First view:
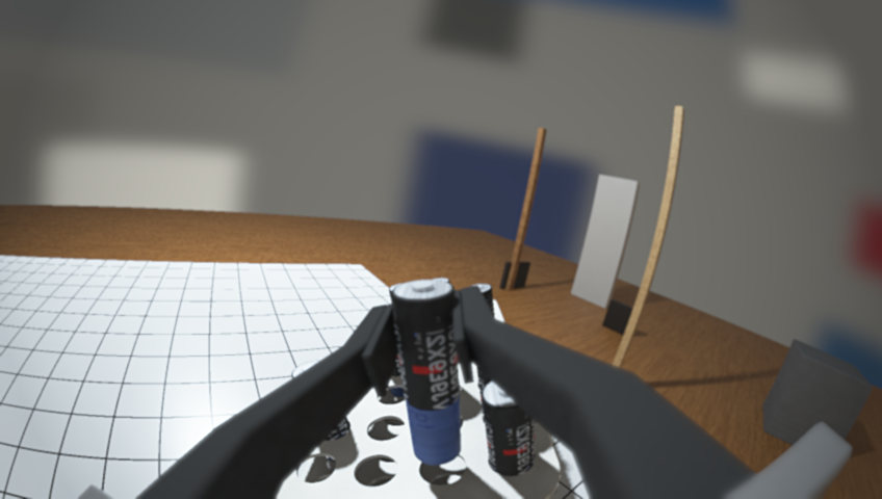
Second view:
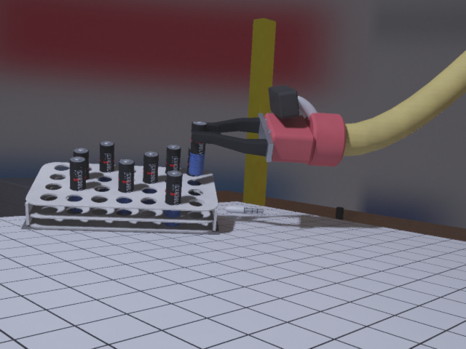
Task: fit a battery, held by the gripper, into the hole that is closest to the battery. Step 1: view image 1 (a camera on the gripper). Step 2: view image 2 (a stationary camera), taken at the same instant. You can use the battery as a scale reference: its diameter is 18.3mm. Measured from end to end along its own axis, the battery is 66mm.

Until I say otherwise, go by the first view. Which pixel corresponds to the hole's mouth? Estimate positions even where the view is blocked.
(442, 467)
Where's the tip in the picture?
(437, 448)
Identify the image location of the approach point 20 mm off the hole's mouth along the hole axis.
(434, 434)
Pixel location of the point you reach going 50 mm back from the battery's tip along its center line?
(426, 335)
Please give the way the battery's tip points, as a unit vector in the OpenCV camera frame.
[0.06, 0.98, 0.20]
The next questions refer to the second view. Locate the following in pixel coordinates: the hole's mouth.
(194, 182)
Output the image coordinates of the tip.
(196, 173)
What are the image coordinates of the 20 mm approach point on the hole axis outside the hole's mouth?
(195, 168)
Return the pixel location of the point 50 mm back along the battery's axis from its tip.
(198, 135)
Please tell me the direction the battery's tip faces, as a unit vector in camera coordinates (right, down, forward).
[-0.09, 0.95, 0.31]
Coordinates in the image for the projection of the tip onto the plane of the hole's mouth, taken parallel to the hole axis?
(195, 182)
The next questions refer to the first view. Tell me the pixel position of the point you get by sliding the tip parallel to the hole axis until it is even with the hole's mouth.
(442, 468)
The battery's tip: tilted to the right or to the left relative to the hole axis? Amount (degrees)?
left, 5°
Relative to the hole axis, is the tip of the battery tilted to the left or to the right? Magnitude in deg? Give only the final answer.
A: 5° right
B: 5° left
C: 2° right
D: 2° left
B
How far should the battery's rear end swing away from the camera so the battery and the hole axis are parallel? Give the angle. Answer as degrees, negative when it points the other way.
+1
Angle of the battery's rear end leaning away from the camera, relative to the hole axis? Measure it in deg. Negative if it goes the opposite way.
-1
